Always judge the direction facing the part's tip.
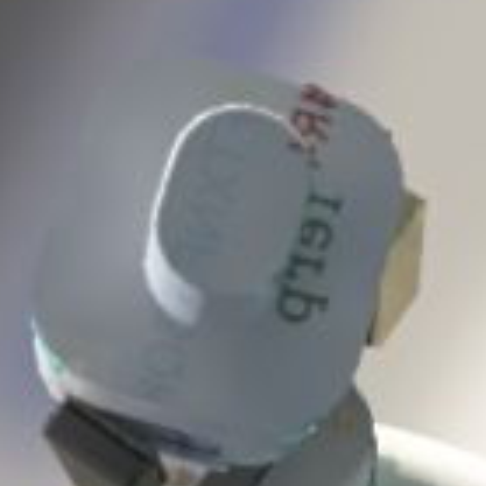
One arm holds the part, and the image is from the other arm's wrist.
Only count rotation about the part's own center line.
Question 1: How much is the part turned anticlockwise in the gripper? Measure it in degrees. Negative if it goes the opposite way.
19.7
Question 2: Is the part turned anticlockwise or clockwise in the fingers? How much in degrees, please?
19.7° anticlockwise
